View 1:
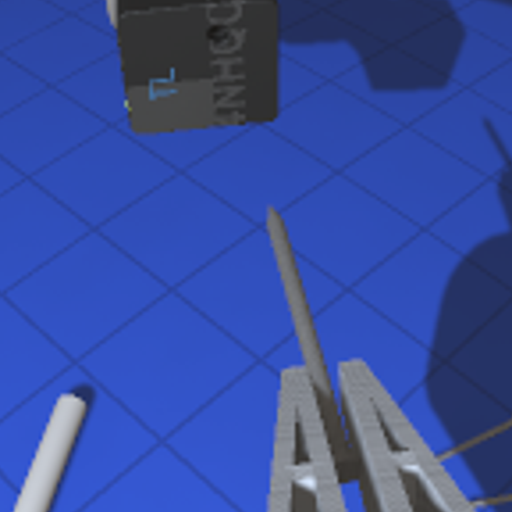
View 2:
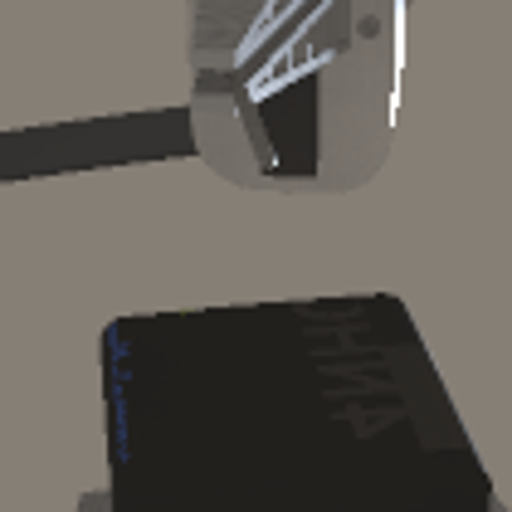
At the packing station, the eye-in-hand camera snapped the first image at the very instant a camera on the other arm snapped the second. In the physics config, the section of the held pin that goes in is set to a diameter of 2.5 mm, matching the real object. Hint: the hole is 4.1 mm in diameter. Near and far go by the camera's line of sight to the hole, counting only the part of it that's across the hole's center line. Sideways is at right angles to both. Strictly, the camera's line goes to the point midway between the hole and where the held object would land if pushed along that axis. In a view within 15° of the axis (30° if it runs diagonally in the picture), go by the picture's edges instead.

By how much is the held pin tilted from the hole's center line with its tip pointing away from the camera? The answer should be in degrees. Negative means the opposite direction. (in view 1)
-1

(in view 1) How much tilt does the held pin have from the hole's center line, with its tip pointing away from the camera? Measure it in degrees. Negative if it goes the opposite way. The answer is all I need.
-1

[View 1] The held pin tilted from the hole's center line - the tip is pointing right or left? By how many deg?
4° left

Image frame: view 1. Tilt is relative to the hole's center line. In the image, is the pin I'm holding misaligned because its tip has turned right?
No

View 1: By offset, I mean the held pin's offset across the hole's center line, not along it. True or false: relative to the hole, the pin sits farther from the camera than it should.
False

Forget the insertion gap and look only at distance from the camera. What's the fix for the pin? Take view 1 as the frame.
Move it away from the camera.
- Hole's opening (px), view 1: (219, 34)
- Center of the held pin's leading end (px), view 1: (270, 206)
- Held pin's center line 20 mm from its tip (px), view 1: (299, 308)
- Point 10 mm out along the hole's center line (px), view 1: (223, 62)
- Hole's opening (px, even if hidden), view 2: (336, 397)
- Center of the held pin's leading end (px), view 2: (270, 169)
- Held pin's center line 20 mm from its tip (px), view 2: (247, 111)
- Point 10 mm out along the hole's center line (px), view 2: (318, 346)
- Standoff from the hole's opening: 51.3 mm
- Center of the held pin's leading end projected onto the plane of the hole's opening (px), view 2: (349, 367)
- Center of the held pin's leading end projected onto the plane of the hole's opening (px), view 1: (236, 27)

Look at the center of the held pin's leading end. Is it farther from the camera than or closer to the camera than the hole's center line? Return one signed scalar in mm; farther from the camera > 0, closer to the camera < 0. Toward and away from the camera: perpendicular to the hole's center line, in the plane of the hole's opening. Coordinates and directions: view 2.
-2.8
